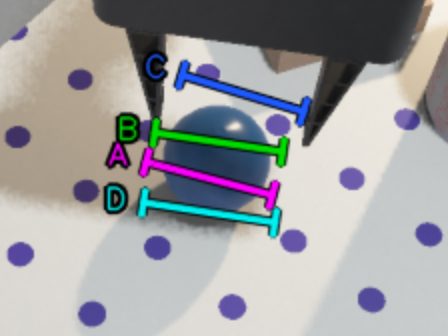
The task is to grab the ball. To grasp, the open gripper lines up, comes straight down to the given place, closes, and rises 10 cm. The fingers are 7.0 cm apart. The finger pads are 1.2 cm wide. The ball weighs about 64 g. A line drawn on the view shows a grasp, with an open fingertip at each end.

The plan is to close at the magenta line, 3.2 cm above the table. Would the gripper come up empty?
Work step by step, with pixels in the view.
Open fingertips: (146, 162) and (272, 195)
Way in: clear.
The fingers overlap it by 2.6 cm from their tips.
Width at the pads: 5.5 cm
Once gripped, the pads press on it about 20° from head-on.
Weight: about 64 g
Center of mass: (216, 159), 1.4 cm horizontally from the middle of where it's gripped
The pads can hold that.
Answer: No
